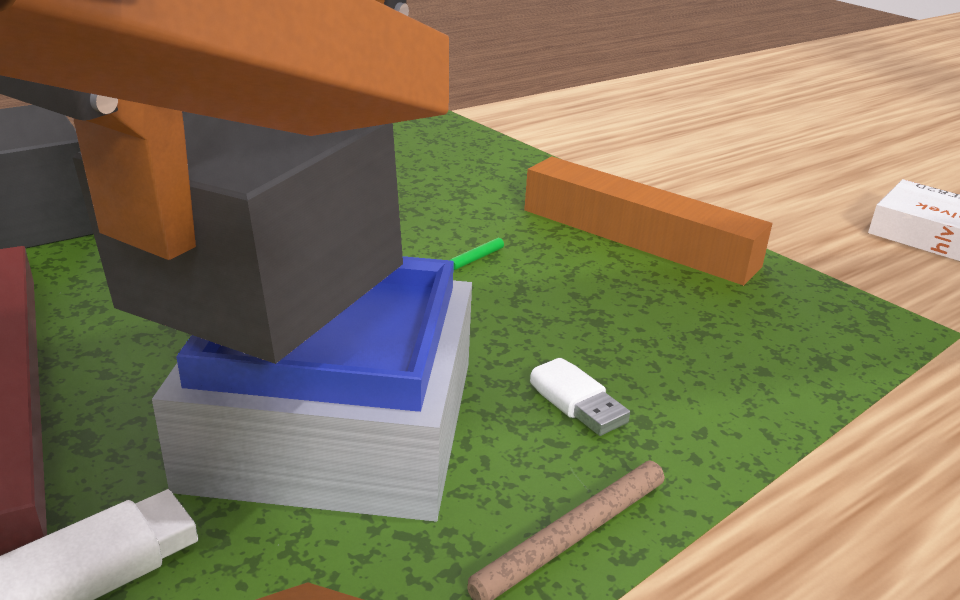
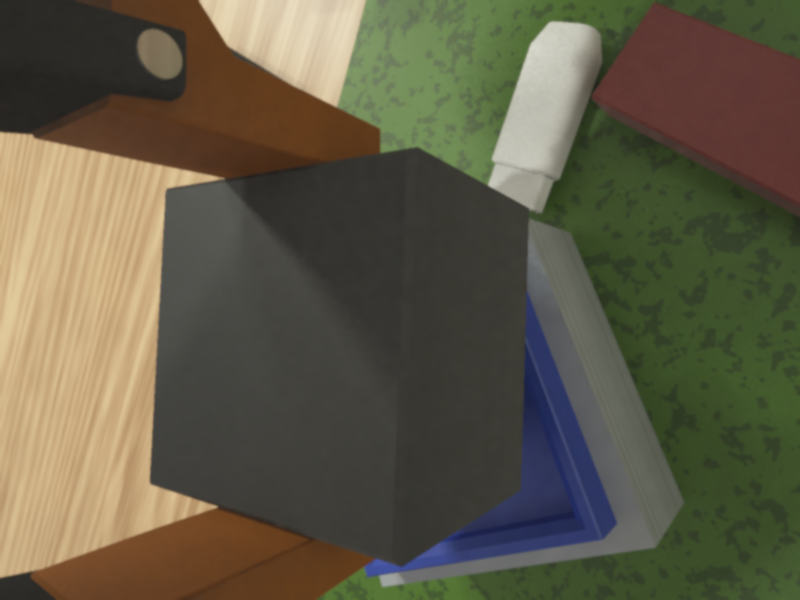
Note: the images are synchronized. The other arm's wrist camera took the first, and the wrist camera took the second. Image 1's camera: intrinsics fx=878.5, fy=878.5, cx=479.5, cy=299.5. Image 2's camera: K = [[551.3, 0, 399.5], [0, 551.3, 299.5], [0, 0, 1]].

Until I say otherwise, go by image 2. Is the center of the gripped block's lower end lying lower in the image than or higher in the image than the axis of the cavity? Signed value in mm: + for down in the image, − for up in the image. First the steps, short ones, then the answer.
Leading end at [408, 340], cavity at [423, 423]
Gap along the axis ≈ 12.8 mm
Pushed straight in, it lands at [441, 338]
Its miss has a component of 80.3 px up in the image
Scale that way ≈ 4.47 px/mm
Offset = 80.3 / 4.47 = 18.0 mm
=> -18.0
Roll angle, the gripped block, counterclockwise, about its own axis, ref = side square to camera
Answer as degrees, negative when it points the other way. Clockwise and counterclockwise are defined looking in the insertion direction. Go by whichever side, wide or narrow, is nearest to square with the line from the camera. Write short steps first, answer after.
Across its leading end, its midline runs from [404, 460] to [413, 223]
Square to the camera, that would run from [410, 461] to [406, 223]
So it's rolled about 4° clockwise
=> -4
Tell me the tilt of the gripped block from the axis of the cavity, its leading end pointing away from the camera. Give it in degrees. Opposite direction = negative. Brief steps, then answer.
If it were straight, the gripped block would be seen about 35° from end-on
It's seen about 32° from end-on
Its tail end leans 35 - 32 = 3° toward the camera, so its leading end points away from the camera
=> +3
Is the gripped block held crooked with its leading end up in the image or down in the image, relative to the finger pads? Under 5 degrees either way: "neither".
neither
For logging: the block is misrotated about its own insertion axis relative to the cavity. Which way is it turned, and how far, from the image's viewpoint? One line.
clockwise 23 degrees
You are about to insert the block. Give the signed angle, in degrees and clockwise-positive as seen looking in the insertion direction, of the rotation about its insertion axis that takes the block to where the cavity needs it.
-23°
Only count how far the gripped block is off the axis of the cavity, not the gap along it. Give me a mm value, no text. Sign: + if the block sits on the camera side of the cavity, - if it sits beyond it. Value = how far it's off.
9.0
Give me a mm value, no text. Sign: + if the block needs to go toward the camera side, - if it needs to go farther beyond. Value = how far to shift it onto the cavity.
-9.0
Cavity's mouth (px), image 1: [328, 302]
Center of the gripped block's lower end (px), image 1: [264, 288]
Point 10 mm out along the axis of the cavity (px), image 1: [327, 270]
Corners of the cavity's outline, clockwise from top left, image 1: [265, 250], [437, 265], [406, 366], [199, 346]
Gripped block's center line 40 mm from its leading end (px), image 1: [238, 137]
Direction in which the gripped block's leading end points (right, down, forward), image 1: [0.02, 0.86, 0.52]
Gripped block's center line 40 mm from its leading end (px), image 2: [261, 342]
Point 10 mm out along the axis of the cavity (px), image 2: [397, 430]
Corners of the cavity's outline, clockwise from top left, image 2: [316, 352], [480, 271], [572, 520], [374, 557]
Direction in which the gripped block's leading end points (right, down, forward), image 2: [0.55, 0.05, 0.84]
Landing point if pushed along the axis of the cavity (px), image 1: [268, 330]
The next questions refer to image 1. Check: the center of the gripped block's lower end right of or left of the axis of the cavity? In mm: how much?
Left, 16.2 mm
